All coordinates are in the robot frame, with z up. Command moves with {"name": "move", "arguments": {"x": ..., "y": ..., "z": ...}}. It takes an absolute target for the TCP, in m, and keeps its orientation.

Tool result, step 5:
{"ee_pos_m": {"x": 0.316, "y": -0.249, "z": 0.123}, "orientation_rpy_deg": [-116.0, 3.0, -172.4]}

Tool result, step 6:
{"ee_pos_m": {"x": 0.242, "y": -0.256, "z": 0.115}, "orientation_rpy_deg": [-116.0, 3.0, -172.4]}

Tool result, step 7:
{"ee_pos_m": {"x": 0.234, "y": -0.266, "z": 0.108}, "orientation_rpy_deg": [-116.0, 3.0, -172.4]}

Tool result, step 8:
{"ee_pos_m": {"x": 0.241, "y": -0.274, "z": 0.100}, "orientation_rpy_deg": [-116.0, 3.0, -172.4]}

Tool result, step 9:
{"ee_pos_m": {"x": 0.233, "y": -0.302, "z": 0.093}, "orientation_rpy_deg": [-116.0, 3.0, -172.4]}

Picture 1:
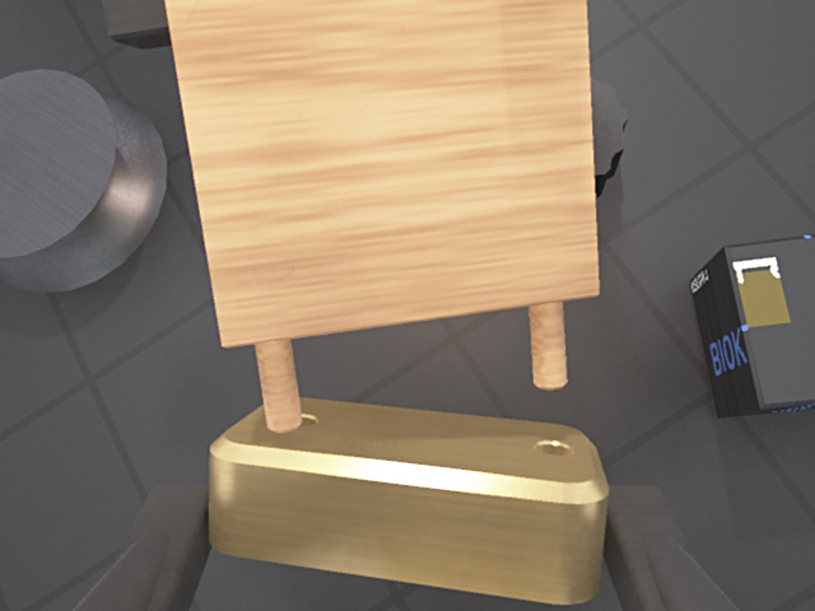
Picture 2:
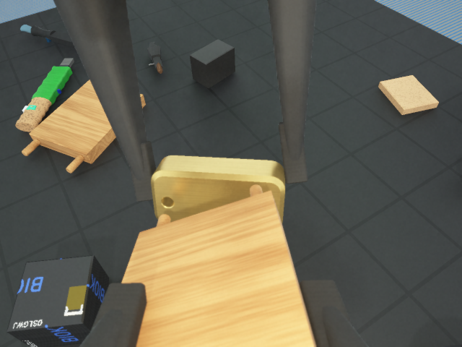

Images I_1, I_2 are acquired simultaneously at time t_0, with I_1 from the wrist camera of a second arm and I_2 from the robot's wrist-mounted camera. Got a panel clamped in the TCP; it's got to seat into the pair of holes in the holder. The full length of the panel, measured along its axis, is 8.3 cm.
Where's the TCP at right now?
{"x": 0.233, "y": -0.302, "z": 0.093}
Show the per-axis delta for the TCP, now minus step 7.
{"x": -0.001, "y": -0.036, "z": -0.015}
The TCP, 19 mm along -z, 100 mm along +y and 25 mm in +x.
{"name": "move", "arguments": {"x": 0.258, "y": -0.202, "z": 0.074}}
